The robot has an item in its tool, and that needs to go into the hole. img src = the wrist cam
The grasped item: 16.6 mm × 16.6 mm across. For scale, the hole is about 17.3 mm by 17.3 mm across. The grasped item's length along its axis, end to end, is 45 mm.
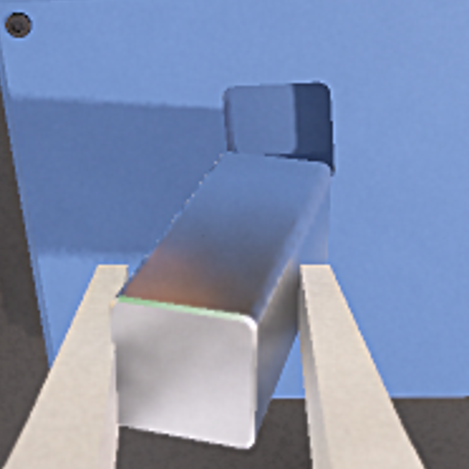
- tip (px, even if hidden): (274, 208)
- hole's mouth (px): (279, 134)
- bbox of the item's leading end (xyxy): [221, 152, 329, 263]
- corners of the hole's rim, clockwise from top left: (221, 87), (329, 81), (335, 180), (230, 184)
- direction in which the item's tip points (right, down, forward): [0.27, -0.30, 0.91]
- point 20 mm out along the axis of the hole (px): (272, 190)
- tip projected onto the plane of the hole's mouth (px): (280, 153)
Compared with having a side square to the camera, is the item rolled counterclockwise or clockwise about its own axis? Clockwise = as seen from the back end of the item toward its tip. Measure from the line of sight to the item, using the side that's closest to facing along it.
counterclockwise
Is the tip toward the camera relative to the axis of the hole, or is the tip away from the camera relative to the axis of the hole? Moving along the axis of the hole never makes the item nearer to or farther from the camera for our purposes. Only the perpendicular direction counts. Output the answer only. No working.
away
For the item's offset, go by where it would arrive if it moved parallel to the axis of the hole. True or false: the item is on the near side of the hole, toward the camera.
False
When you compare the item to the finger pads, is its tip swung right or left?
right
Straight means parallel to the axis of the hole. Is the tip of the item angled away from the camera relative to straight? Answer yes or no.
yes
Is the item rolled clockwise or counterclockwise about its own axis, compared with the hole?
clockwise
